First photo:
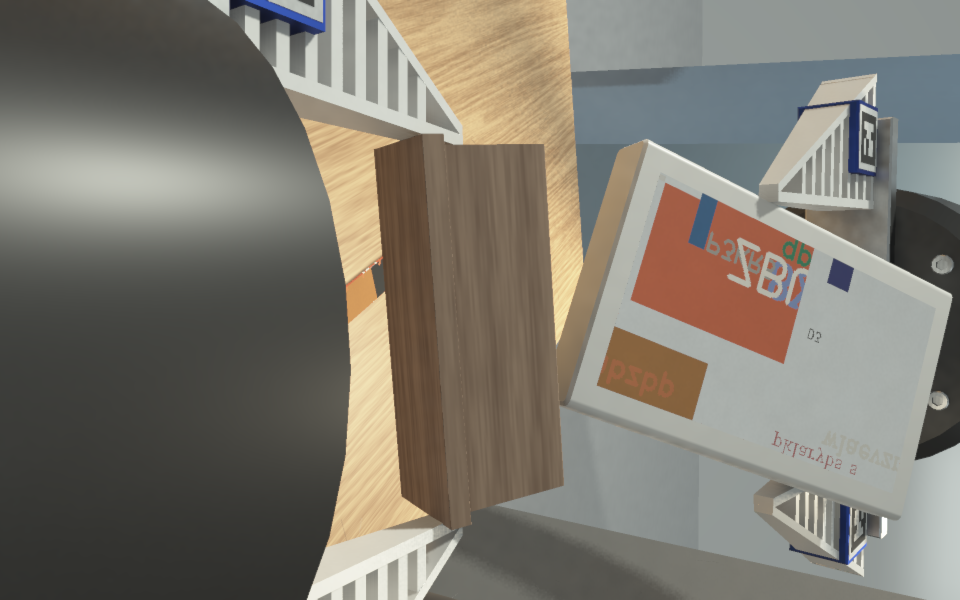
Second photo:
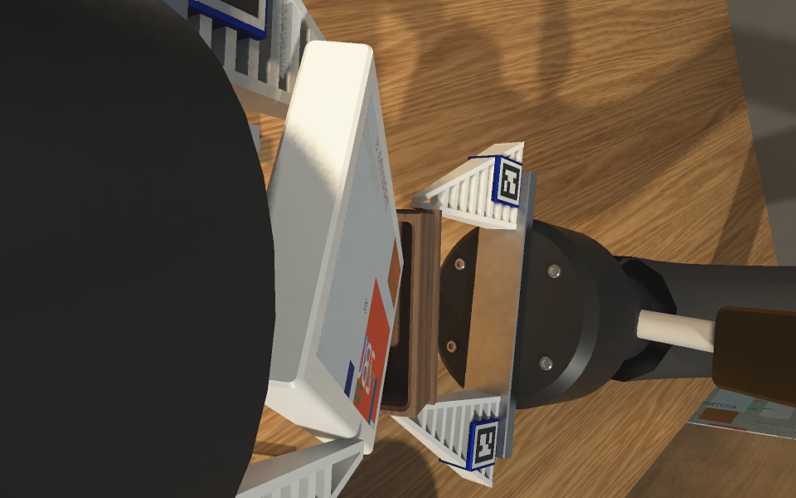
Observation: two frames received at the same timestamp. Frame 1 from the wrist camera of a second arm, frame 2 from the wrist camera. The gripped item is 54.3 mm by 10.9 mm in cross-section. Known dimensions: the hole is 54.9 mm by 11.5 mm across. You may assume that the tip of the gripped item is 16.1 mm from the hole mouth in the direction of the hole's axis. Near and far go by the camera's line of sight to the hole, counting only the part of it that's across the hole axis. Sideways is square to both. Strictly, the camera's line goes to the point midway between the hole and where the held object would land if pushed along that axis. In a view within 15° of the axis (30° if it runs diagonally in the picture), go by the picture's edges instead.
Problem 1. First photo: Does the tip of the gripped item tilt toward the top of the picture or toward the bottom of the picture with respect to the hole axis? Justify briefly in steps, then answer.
Tip at [593, 269]
50 mm back along its center line: [784, 350]
If it were straight, that would be at [767, 250]
The difference has a component of 100.2 px toward the bottom of the picture
At about 4.5 px/mm, that's 100.2 / 4.5 = 22.3 mm
Its rear end leans asin(22.3 / 50) = 26° that way, so its tip points toward the top of the picture
=> up
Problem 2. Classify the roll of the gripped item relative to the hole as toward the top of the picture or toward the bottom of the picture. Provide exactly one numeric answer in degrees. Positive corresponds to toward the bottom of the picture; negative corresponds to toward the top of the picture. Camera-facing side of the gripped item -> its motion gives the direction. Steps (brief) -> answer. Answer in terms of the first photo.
Across its tip, its midline runs from [552, 399] to [631, 145]
Matched to the hole, that would run from [549, 398] to [635, 143]
So it's rolled about 3° toward the top of the picture
=> -3
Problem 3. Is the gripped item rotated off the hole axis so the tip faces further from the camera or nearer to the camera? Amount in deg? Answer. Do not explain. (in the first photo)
8° further
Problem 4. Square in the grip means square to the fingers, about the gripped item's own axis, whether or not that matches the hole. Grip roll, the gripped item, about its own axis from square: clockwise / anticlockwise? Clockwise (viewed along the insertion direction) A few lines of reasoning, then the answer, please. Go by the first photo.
Across its tip, its midline runs from [552, 399] to [631, 145]
Square in the fingers, that would run from [547, 397] to [637, 143]
So it's rolled about 5° clockwise
=> clockwise
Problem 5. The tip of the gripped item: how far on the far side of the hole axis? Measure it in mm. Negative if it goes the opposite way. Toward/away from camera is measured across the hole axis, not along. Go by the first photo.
+0.2
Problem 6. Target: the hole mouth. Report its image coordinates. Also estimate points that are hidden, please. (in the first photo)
[529, 315]
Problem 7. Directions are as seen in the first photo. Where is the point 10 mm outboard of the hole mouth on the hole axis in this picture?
[572, 309]
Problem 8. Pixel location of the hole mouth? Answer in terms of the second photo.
[390, 314]
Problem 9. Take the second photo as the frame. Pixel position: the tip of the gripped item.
[369, 348]
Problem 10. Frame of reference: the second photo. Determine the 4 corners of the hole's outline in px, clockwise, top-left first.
[373, 220], [411, 221], [406, 408], [369, 404]
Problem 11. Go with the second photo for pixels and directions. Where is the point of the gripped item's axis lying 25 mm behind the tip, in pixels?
[358, 321]
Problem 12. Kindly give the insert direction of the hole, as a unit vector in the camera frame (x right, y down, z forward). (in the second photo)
[0.26, -0.03, 0.96]
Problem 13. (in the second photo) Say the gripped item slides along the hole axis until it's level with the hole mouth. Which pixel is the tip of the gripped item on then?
[386, 338]
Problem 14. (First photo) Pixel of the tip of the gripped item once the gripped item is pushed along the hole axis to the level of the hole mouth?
[524, 276]
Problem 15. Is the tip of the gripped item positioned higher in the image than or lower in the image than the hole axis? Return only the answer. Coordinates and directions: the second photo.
lower
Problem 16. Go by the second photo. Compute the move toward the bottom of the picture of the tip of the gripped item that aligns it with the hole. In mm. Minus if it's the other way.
-5.6
